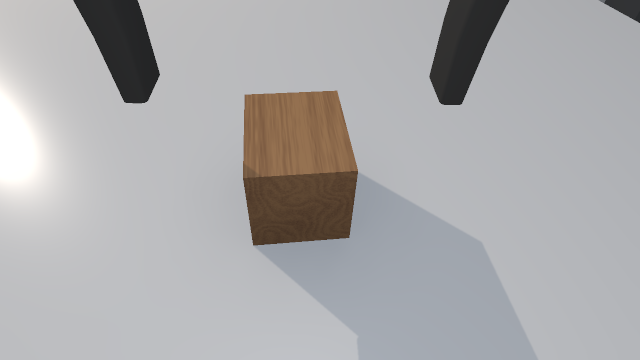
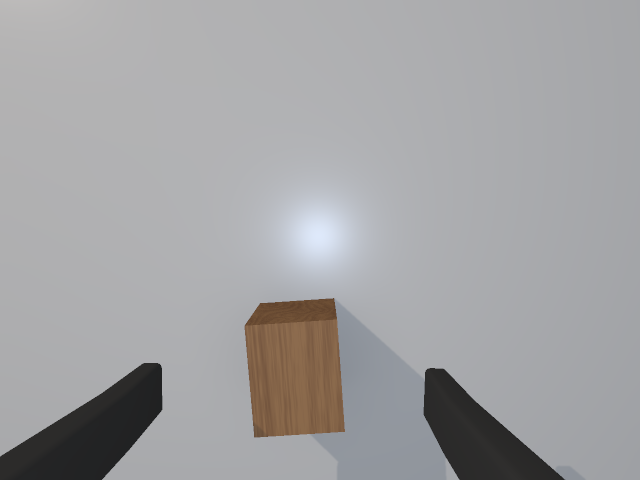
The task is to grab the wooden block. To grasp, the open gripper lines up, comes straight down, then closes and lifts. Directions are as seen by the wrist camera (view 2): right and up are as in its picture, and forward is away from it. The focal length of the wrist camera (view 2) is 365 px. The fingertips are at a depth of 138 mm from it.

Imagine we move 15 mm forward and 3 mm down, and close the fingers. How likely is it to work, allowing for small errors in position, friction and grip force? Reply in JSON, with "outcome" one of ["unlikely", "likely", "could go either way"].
{"outcome": "could go either way"}

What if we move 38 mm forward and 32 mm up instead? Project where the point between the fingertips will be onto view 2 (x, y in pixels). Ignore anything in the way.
[298, 290]

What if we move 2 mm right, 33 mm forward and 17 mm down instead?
[302, 398]
